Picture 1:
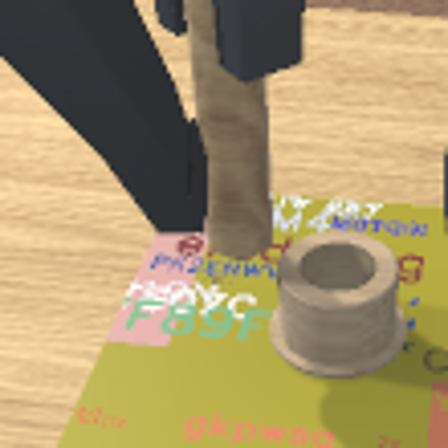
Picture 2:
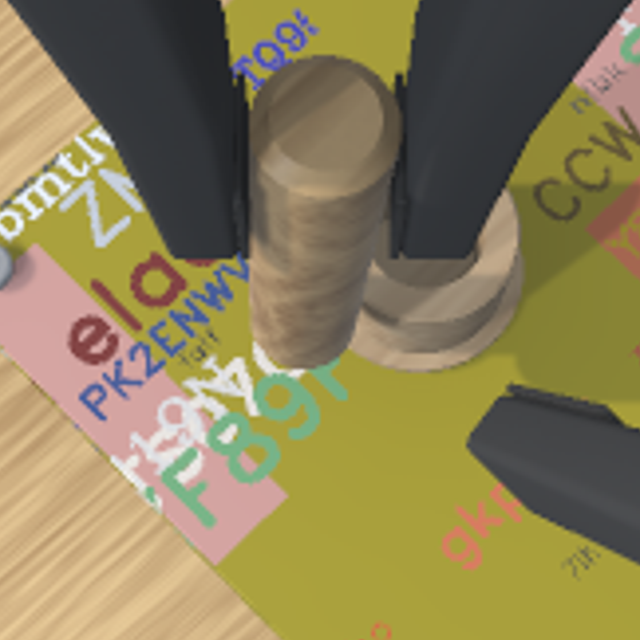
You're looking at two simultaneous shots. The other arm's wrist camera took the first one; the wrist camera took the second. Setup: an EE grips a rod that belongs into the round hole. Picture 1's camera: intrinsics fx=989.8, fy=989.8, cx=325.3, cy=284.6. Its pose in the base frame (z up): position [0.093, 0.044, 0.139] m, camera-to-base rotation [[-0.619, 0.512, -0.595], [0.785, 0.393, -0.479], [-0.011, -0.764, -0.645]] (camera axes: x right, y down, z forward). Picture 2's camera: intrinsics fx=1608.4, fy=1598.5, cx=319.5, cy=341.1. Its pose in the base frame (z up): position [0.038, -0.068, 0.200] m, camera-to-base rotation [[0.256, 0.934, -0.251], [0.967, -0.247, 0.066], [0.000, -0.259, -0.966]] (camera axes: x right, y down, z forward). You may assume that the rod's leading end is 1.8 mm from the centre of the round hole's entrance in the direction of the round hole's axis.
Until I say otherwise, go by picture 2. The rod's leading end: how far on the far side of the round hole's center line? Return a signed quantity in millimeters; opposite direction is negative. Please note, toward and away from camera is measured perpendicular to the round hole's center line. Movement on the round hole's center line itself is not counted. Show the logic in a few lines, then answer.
Picture 2: tip at [302, 321], round hole at [425, 229]
Picture 1: tip at [241, 244], round hole at [337, 266]
Let g be the gap along the axis, d the offset away from picture 2's camera, and s the offset to the right in picture 2
s ≈ -12.7 mm
In picture 2 it looks -12.5 mm out along the axis: 0.33 g + 0.94 d + 0.1 s = -12.5
In picture 1 it looks 4.0 mm out along the axis: 0.78 g + 0.33 d - 0.53 s = 4.0
Solving: g = 1.8 mm, d = -12.6 mm
So: -12.6
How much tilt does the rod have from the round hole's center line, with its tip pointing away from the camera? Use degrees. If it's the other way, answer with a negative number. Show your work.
Tip at [302, 321]
50 mm back along its center line: [320, 162]
If it were straight, that would be at [296, 154]
The difference has a component of 5.6 px closer to the camera
At about 11.55 px/mm, that's 5.6 / 11.55 = 0.5 mm
Its upper end leans asin(0.5 / 50) = 1° that way, so its tip points farther from the camera
So: +1
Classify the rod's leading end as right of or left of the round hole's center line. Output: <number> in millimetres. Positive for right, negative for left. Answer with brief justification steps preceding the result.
Tip at [302, 321], round hole at [425, 229]
Gap along the axis ≈ 1.8 mm
Pushed straight in, it lands at [303, 326]
Its miss has a component of 112.9 px left
Scale that way ≈ 8.88 px/mm
Offset = 112.9 / 8.88 = 12.7 mm
So: -12.7
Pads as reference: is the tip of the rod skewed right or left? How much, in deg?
Left, 2°
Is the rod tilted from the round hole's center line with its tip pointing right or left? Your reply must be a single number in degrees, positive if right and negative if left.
-2
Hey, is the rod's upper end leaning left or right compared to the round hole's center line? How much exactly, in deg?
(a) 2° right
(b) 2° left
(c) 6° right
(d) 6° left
a
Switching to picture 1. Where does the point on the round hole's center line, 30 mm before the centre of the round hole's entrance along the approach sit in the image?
[337, 120]
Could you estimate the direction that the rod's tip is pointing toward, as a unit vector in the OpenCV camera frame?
[0.00, 0.74, 0.67]
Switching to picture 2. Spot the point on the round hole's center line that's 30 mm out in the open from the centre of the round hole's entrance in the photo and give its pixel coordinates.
[444, 128]
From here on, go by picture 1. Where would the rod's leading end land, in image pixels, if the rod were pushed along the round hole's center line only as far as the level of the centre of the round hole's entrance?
[242, 252]
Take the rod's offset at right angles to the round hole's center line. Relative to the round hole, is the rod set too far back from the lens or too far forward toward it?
Too far back from the lens, 5.2 mm.
